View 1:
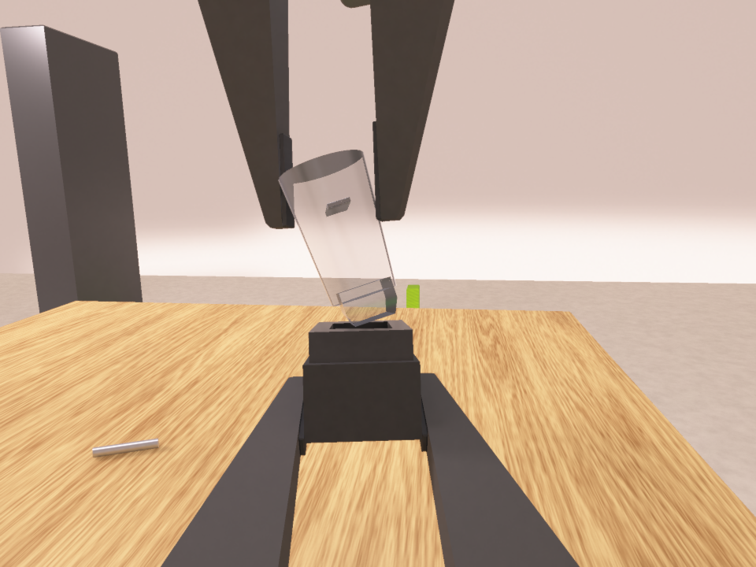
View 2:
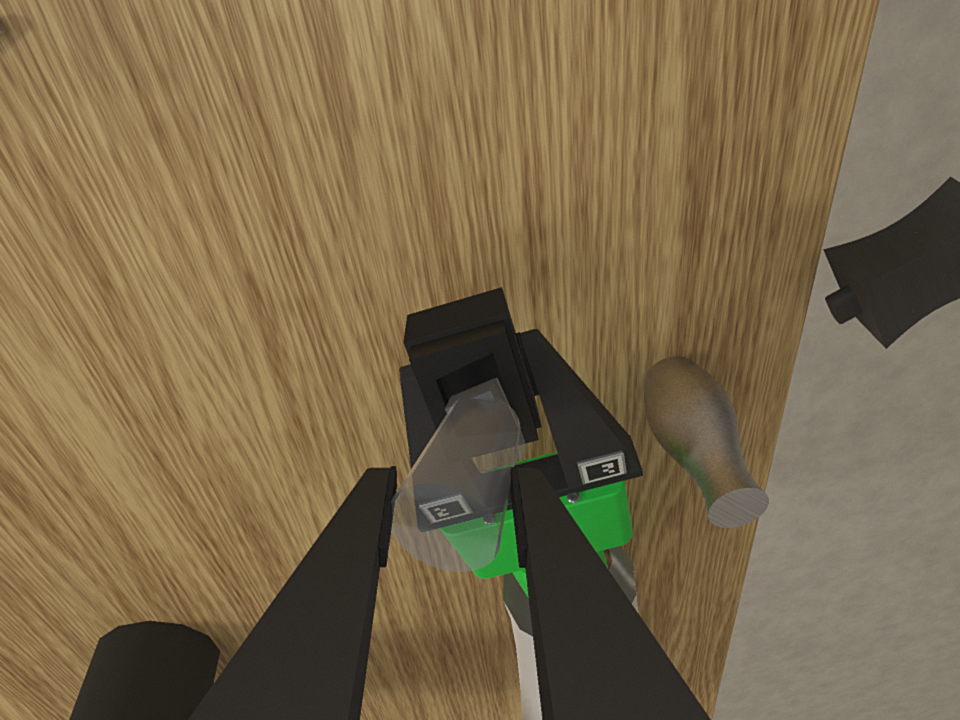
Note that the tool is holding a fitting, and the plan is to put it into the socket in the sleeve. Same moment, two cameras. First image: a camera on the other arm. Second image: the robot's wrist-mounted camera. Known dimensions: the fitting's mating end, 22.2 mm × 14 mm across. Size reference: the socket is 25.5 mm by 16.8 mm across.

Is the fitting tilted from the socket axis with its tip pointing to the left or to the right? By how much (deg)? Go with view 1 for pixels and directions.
17° right

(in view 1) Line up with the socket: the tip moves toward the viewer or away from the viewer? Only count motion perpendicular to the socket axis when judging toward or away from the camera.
away

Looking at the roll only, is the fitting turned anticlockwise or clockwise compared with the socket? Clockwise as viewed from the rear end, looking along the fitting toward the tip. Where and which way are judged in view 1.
anticlockwise

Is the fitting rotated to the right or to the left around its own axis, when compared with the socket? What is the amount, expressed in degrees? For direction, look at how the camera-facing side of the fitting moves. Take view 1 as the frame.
6° right
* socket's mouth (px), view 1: (360, 325)
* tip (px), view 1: (372, 318)
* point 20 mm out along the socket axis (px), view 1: (358, 255)
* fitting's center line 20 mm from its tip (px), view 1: (349, 251)
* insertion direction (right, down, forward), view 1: [0.02, 1.00, -0.01]
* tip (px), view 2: (490, 408)
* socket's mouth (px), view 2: (476, 401)
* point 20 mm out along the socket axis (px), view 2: (479, 443)
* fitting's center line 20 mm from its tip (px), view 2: (471, 455)
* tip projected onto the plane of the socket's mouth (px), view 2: (490, 404)
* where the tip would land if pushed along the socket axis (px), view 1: (372, 325)

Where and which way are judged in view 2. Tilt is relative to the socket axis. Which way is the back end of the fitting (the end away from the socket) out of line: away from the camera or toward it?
Away from the camera

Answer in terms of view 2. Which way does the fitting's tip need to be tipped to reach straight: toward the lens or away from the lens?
Away from the lens, by 4°.

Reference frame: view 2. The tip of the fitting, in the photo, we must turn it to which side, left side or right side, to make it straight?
left

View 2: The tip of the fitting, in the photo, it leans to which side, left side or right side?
right

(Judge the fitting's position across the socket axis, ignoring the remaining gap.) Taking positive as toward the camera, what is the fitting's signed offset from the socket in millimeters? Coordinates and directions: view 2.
-1.5 mm

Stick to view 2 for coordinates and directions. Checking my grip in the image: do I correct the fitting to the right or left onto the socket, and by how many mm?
Left, 3.7 mm
